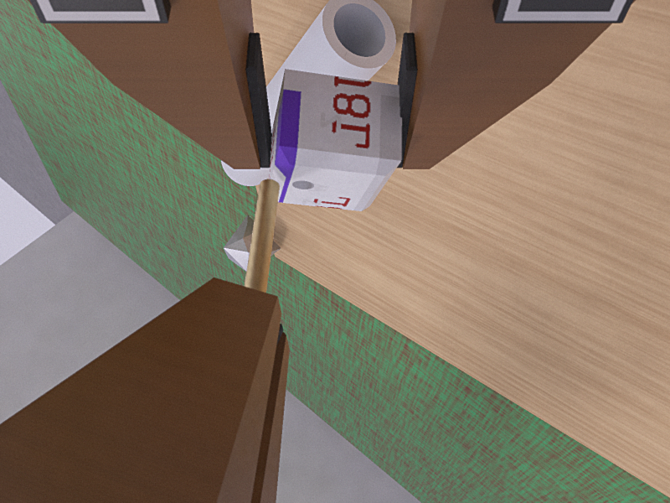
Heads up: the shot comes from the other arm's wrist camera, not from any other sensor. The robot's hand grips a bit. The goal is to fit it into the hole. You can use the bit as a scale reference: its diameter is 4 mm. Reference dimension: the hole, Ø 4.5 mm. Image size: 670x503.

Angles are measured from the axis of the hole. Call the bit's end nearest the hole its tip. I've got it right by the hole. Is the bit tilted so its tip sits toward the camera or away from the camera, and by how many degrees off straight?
Tip away from the camera, 17°
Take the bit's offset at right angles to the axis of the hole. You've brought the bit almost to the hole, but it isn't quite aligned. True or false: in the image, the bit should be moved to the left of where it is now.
False
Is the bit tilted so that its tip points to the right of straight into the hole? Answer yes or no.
yes
